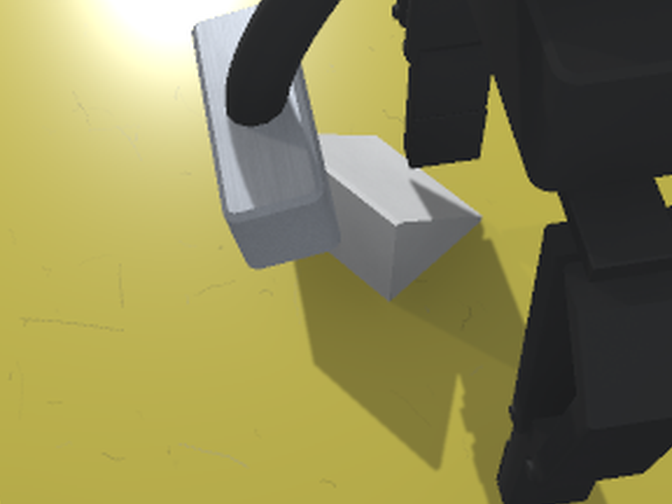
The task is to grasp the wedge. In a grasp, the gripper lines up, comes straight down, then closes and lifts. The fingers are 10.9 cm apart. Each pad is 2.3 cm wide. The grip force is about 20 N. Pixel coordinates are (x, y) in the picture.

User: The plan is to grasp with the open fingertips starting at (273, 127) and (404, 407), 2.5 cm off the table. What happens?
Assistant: It slips out as the fingers close.
